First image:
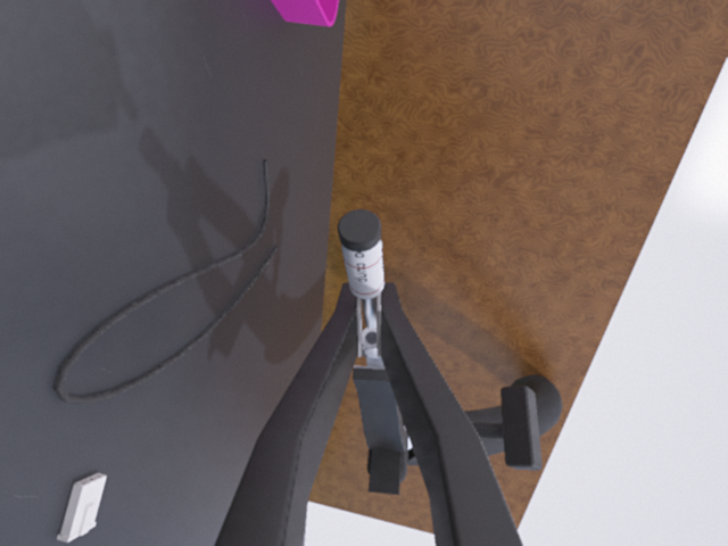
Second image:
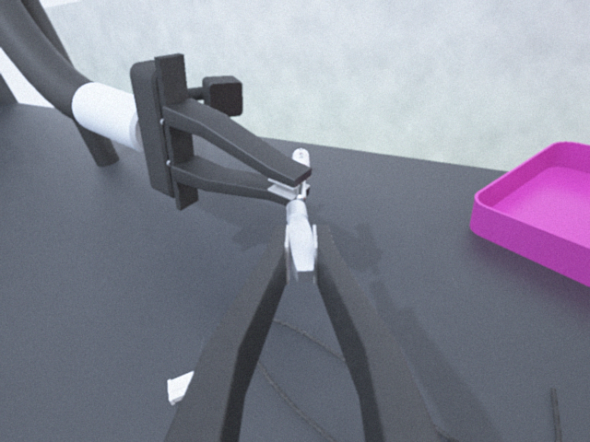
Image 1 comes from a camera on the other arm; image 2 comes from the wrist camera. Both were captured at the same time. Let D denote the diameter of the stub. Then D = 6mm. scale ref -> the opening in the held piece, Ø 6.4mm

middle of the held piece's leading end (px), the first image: (371, 337)
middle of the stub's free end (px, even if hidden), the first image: (371, 323)
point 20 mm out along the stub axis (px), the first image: (373, 339)
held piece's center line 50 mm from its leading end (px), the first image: (380, 363)
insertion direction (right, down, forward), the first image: [-0.06, -0.49, -0.87]
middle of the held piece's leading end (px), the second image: (295, 208)
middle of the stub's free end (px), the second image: (301, 200)
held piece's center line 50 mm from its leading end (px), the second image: (302, 257)
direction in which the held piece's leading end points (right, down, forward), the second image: [-0.07, -0.51, 0.85]
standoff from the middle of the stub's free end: 9.6 mm
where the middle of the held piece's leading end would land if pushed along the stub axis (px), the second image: (296, 200)
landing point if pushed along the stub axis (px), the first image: (370, 330)
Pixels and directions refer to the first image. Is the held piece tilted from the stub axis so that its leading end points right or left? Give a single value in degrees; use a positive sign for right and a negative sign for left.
-3.0
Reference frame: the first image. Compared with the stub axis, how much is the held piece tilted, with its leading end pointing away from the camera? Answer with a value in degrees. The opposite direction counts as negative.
-3.8
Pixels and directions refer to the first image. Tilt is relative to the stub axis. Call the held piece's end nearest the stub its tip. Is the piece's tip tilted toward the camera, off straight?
Yes.
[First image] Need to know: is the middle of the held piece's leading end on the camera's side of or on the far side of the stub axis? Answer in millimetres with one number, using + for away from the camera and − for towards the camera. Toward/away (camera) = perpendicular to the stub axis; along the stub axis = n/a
-3.0
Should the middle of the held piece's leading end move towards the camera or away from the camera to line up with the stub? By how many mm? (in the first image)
away, 3.0 mm
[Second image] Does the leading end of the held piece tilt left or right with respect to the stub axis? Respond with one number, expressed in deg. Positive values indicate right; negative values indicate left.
-4.3
